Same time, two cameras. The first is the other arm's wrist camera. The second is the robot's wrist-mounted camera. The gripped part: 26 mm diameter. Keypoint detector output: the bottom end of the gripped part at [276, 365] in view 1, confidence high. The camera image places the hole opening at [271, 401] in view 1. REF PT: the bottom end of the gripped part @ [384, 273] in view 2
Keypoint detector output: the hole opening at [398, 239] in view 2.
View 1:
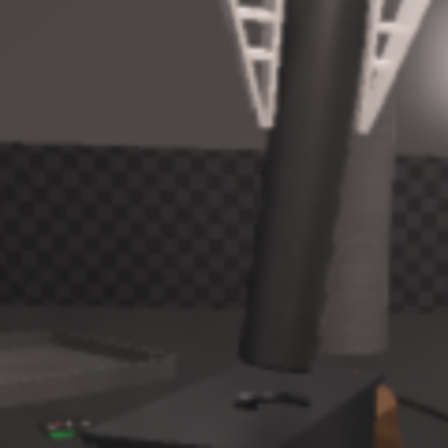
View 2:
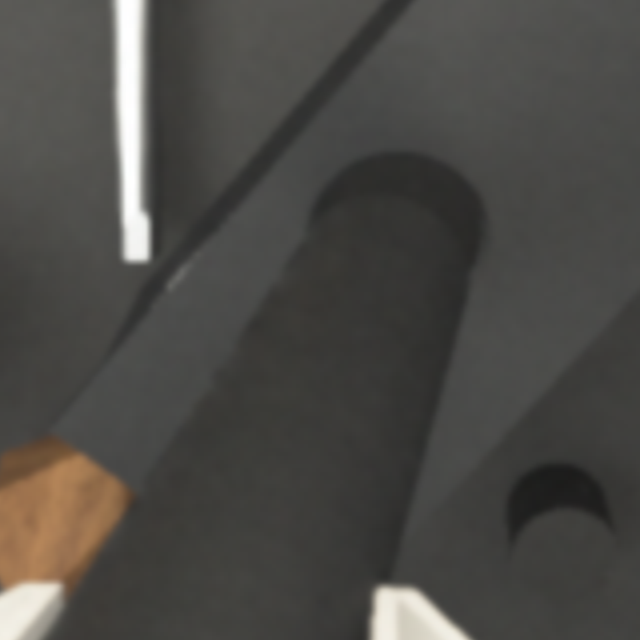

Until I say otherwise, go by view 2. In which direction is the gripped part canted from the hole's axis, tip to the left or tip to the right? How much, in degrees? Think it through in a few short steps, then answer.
Tip at [384, 273]
50 mm back along its center line: [301, 456]
If it were straight, that would be at [372, 460]
The difference has a component of 70.7 px to the left
At about 9.14 px/mm, that's 70.7 / 9.14 = 7.7 mm
Its back end leans asin(7.7 / 50) = 9° that way, so its tip points to the right
=> Right, 9 deg
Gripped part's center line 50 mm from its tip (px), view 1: [298, 210]
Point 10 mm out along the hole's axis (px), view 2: [397, 264]
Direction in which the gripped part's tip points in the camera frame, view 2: [0.14, -0.20, 0.97]
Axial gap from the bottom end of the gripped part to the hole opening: 12.1 mm
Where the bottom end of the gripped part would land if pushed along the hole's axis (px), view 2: [385, 242]
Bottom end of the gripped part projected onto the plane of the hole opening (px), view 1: [276, 400]
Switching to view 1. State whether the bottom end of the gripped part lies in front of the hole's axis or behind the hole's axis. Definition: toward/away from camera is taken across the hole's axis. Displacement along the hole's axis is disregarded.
Behind
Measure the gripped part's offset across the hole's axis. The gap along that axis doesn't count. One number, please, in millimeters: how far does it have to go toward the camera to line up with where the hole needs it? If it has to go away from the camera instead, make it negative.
+1.1 mm
